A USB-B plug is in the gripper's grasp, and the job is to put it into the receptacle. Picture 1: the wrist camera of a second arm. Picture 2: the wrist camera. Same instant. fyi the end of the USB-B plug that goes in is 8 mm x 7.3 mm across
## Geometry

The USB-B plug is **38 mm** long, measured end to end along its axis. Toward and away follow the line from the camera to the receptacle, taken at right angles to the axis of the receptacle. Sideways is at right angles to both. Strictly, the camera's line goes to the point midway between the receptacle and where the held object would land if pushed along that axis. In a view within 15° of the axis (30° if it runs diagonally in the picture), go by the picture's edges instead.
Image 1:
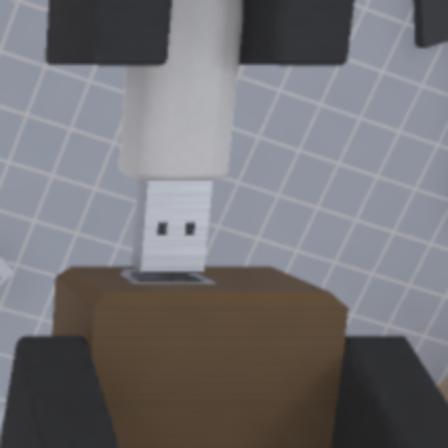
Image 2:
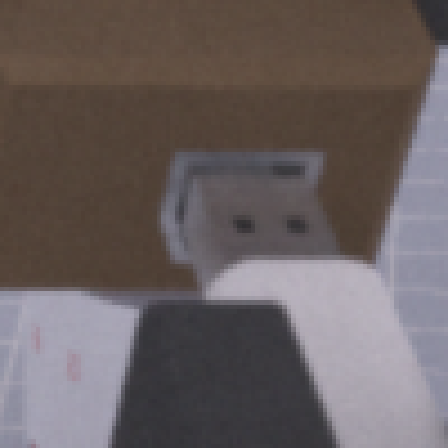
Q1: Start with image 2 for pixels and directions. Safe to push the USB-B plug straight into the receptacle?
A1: Yes. It's lined up and straight, so guide it straight in.
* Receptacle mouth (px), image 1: (162, 276)
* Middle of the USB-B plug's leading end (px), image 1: (163, 268)
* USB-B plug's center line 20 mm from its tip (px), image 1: (176, 111)
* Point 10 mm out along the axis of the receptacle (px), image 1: (169, 199)
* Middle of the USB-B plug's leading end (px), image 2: (239, 216)
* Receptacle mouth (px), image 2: (236, 207)
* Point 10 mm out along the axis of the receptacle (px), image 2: (270, 297)
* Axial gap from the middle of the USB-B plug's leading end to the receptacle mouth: 1.1 mm
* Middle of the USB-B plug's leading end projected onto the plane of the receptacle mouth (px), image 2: (236, 207)
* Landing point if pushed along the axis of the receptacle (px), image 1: (162, 276)
